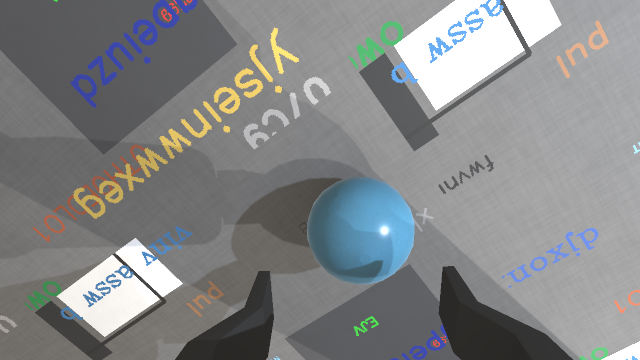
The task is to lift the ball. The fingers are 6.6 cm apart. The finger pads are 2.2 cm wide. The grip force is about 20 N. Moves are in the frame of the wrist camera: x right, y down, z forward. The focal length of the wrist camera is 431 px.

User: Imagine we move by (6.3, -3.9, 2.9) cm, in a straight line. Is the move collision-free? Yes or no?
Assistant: No
